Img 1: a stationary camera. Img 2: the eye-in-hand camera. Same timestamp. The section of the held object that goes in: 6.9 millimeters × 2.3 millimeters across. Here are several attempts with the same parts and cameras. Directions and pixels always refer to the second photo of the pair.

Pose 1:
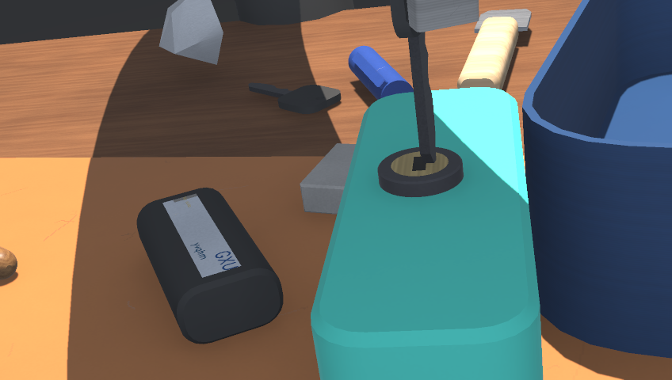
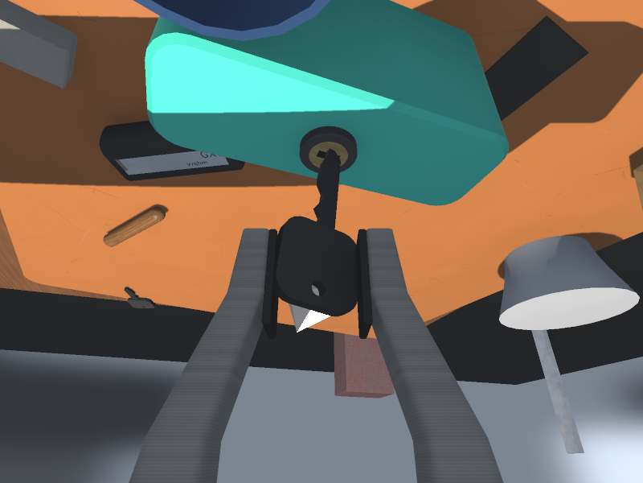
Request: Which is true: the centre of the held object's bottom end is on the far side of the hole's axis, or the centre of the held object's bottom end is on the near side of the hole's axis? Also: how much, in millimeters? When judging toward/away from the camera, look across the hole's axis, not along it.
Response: 2.3 mm to the near side
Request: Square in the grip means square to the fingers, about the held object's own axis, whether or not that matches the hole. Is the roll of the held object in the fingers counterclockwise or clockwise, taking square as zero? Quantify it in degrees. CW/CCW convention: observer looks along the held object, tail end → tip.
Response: 31° clockwise
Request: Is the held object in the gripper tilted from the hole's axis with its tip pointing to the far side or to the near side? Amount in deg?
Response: 1° to the far side
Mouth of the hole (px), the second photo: [328, 156]
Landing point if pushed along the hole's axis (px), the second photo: [330, 151]

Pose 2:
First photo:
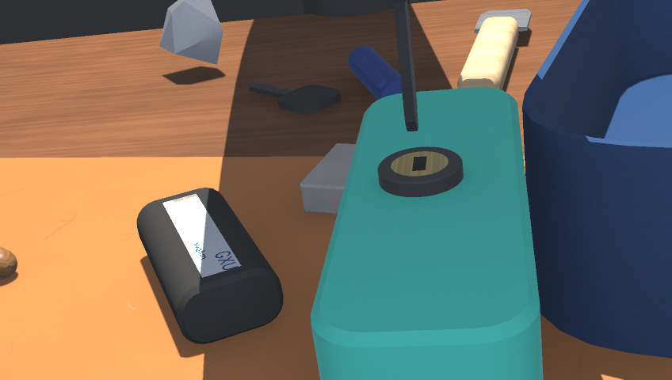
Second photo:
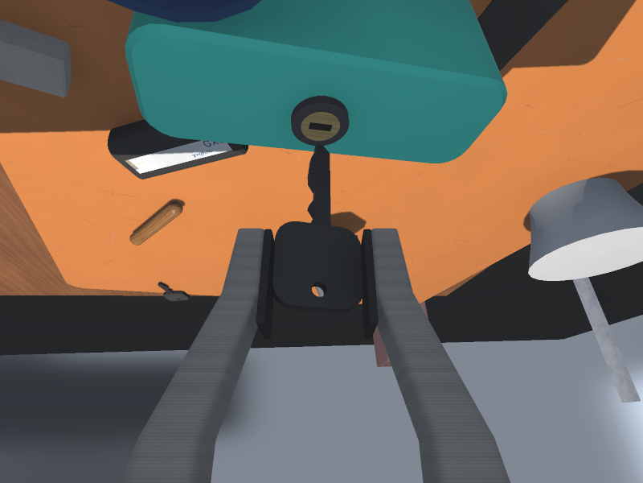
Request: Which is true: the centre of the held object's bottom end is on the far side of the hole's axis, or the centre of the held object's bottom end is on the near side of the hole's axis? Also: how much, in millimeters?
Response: 0.5 mm to the far side
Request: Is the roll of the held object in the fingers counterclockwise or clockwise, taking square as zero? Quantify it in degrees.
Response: 14° clockwise
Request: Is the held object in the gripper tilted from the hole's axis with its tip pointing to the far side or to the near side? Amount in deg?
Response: 1° to the far side
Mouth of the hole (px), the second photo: [320, 126]
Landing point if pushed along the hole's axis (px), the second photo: [316, 128]

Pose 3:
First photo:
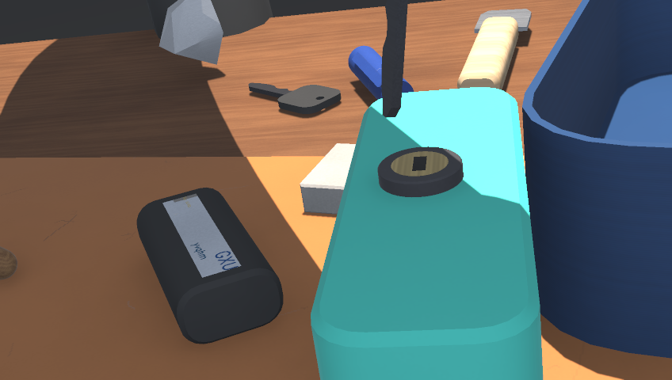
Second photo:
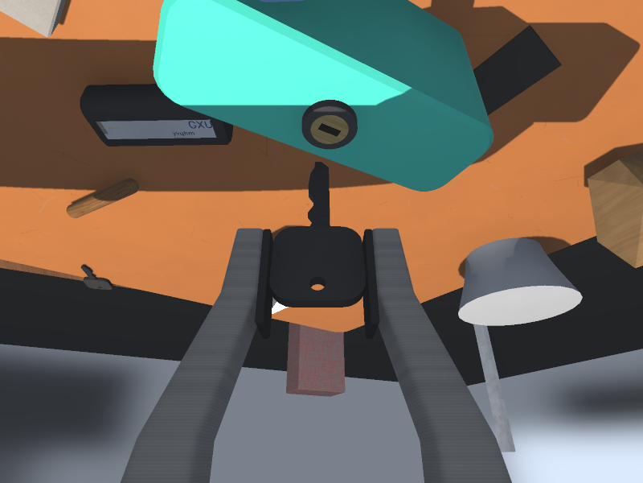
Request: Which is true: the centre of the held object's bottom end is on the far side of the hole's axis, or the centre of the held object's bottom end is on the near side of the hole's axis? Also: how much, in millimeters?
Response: 4.5 mm to the far side
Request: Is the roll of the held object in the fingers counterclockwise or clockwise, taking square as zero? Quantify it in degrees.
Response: 0°
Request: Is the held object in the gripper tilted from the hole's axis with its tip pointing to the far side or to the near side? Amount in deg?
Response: 10° to the far side
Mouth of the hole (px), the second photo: [329, 130]
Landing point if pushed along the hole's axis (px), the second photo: [318, 139]

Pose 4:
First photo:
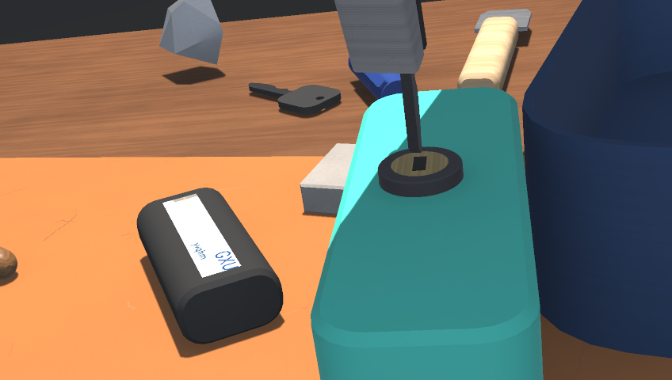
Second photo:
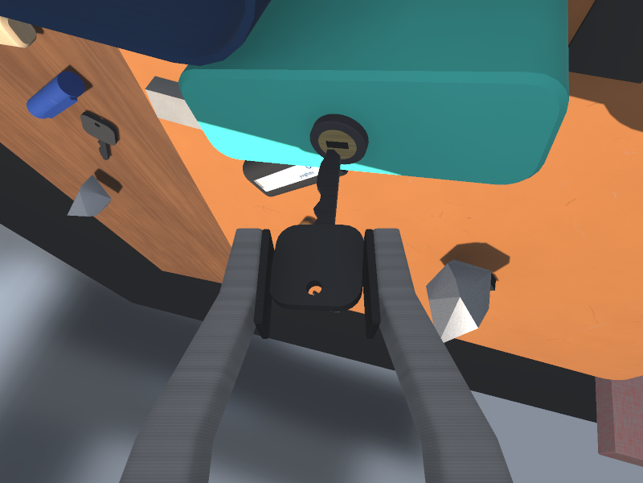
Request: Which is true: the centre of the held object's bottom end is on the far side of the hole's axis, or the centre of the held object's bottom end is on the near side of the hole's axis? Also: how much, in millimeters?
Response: 1.2 mm to the far side
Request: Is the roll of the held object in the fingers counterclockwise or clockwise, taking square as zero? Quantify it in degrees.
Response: 8° counterclockwise
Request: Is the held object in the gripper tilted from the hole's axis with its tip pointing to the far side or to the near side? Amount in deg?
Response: 6° to the far side
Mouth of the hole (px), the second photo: [337, 144]
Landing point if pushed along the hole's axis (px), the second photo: [333, 145]
